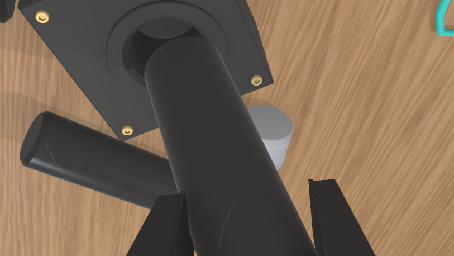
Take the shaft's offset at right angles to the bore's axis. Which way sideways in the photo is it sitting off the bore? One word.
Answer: right
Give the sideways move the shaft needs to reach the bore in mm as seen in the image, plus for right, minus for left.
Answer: -4.5 mm
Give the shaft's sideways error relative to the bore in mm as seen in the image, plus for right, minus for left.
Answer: +4.5 mm
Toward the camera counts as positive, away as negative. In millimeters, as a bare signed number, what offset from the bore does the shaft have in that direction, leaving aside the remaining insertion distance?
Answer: 1.0
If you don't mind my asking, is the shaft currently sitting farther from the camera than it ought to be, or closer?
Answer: closer
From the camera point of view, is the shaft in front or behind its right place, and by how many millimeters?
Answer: In front, 1.0 mm
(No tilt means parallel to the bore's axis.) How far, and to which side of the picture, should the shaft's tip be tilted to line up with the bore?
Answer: 9.0° to the right
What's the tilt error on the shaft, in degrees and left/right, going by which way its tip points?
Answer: 9.0° left
